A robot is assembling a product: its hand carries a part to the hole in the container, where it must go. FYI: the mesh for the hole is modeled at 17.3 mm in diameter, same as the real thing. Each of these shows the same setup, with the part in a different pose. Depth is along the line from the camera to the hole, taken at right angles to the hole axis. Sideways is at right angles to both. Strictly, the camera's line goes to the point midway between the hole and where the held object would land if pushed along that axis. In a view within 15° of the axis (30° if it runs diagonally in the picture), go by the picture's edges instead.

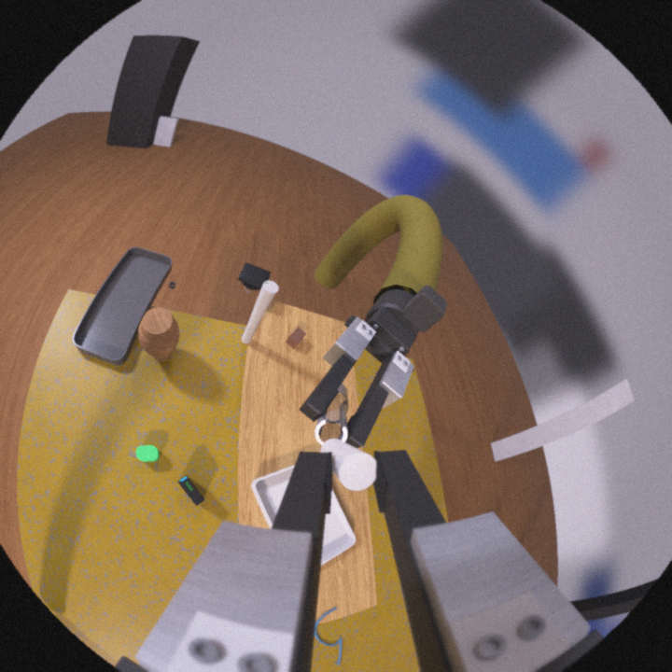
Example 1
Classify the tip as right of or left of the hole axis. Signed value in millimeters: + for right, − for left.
2.6
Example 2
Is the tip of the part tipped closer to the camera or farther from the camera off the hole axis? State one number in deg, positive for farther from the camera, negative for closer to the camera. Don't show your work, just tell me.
16.1
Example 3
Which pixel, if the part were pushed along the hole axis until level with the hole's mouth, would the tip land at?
(334, 434)
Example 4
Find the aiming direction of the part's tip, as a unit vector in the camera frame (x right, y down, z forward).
[-0.28, 0.20, 0.94]

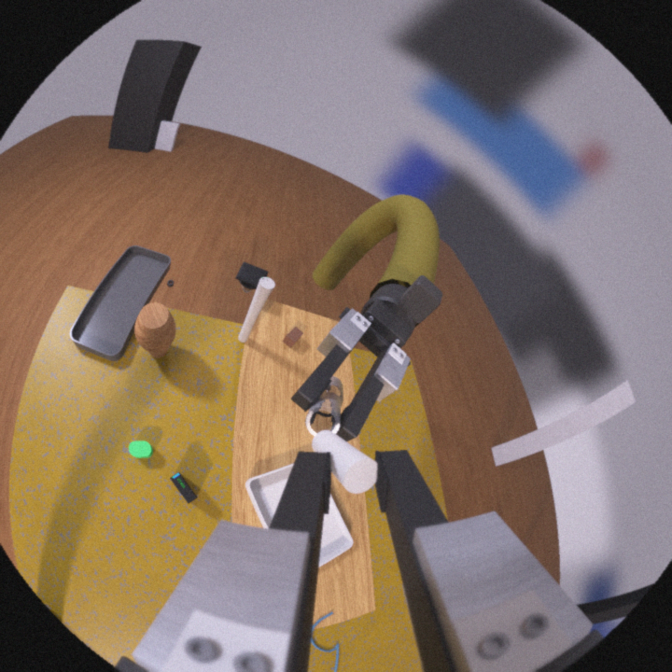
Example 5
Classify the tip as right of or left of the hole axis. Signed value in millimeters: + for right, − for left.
3.6
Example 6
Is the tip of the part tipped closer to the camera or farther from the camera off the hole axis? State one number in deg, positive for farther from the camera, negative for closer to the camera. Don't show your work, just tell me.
6.2
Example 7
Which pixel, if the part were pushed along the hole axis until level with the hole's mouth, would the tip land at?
(327, 429)
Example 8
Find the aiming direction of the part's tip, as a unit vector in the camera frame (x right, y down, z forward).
[-0.43, 0.00, 0.90]

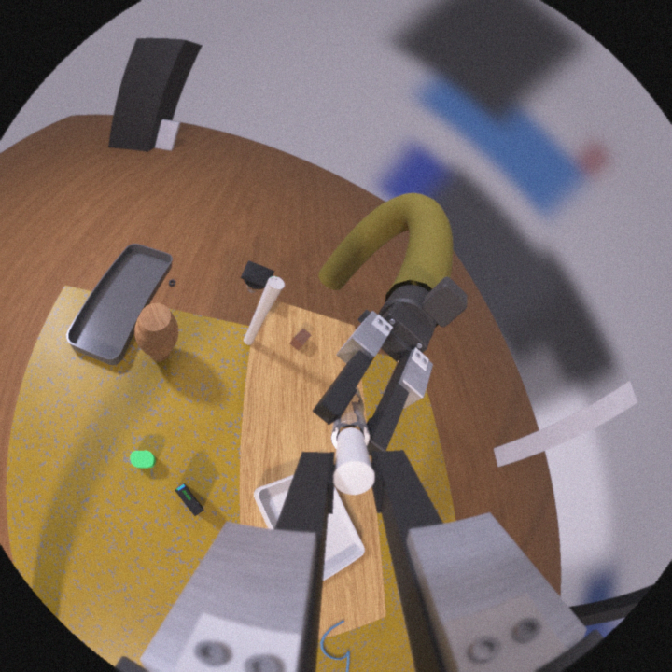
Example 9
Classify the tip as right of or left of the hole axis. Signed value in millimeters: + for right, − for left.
0.0
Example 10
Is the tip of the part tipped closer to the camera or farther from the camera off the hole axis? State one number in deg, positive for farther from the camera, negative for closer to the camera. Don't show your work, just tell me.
0.0
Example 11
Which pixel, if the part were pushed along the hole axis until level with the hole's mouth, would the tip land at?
(350, 438)
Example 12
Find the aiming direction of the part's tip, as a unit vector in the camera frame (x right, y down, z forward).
[0.00, -0.02, 1.00]

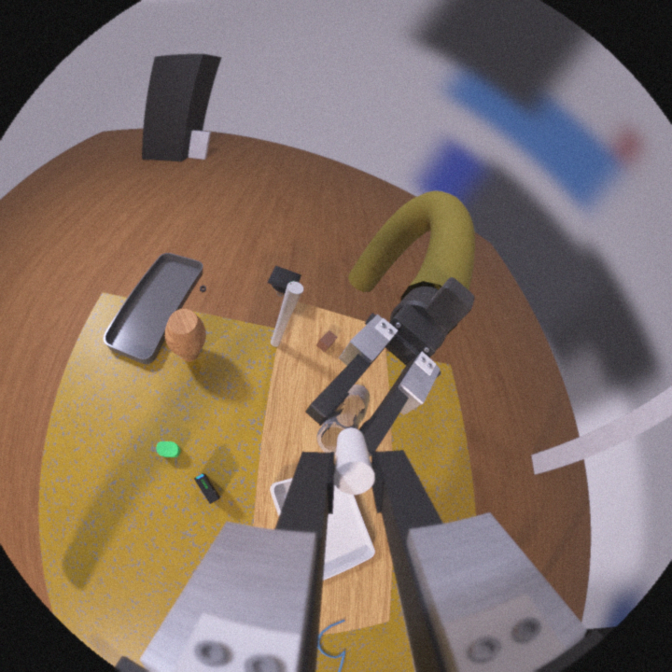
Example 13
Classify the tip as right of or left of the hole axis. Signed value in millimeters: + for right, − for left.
9.0
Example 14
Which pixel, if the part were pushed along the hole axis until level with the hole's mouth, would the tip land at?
(352, 436)
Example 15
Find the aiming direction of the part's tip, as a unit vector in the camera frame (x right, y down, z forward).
[0.00, -0.02, 1.00]

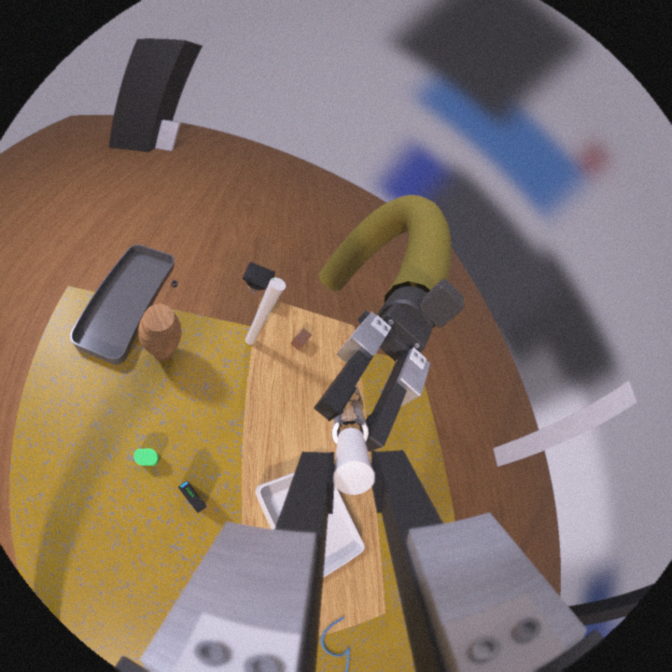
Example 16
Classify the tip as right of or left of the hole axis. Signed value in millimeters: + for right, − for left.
0.0
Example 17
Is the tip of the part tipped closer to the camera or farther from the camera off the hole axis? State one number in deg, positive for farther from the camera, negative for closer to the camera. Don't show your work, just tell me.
0.0
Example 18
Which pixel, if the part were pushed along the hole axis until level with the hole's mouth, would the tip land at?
(350, 433)
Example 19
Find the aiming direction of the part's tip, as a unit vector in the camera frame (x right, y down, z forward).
[0.00, -0.02, 1.00]

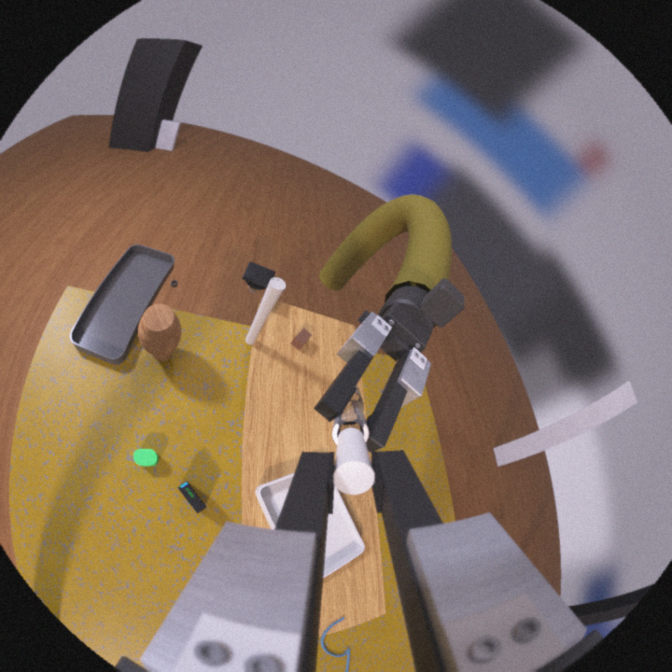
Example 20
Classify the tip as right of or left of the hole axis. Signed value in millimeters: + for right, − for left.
-0.1
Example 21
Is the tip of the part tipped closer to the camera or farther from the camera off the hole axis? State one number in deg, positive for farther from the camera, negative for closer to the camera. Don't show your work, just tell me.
0.0
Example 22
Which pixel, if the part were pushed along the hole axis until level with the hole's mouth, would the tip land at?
(350, 434)
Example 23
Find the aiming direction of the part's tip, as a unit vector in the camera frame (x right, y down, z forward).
[0.01, -0.02, 1.00]
